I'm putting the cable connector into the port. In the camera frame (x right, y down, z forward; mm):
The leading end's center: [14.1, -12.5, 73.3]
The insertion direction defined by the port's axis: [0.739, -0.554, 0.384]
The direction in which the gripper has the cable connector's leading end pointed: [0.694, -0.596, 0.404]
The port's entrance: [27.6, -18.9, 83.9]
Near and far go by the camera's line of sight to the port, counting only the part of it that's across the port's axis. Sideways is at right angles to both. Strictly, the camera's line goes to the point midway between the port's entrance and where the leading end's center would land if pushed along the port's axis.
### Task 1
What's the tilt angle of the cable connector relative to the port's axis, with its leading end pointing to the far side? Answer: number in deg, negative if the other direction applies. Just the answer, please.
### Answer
+1

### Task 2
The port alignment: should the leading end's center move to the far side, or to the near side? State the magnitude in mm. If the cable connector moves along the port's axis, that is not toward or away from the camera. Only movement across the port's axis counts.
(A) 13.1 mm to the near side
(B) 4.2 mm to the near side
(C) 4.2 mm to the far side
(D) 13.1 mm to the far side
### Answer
C

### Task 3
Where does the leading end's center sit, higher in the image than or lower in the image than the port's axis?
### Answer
higher

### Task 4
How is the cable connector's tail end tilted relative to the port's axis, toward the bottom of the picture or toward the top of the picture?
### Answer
down
